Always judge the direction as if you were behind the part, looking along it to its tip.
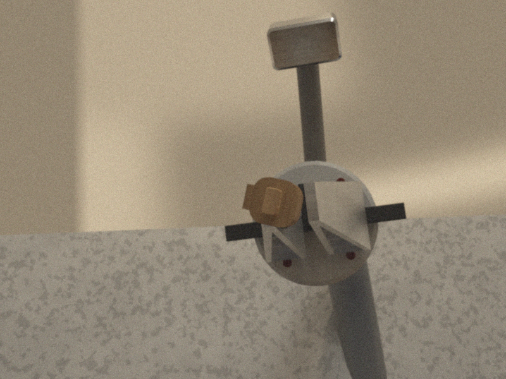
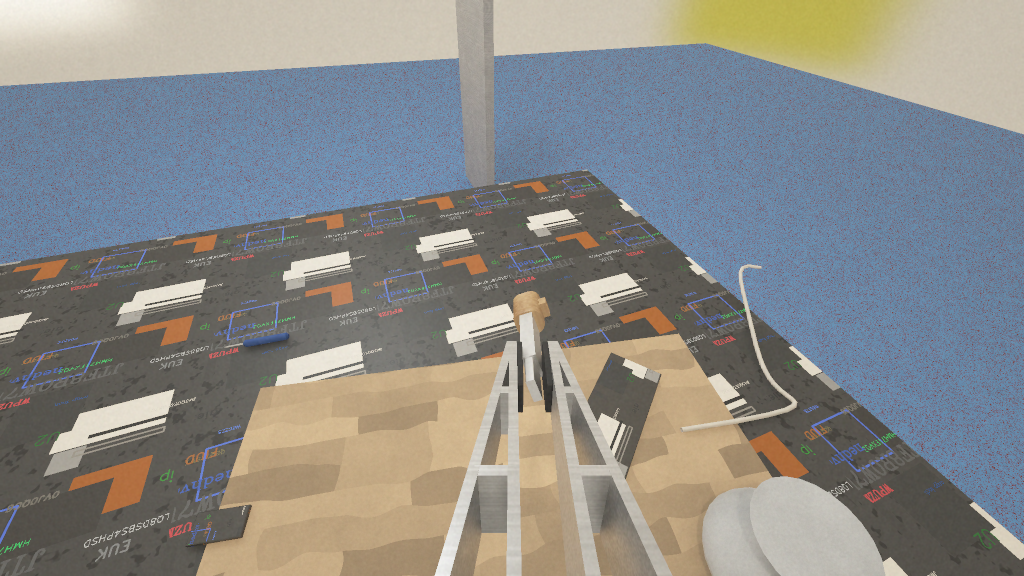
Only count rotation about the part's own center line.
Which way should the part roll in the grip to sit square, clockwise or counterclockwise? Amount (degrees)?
Clockwise, 19 deg
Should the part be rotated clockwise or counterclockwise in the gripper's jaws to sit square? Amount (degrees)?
Clockwise, 19 deg
